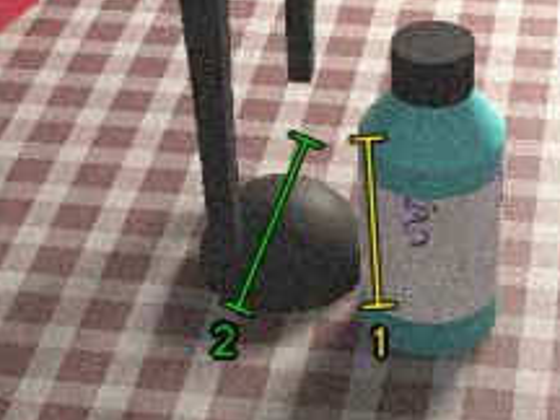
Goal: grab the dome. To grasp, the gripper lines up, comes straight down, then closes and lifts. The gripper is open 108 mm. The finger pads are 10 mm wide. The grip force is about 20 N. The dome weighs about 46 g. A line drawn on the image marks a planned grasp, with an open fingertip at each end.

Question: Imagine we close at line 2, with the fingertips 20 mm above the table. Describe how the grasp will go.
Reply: It slips out of the fingers as they lift.
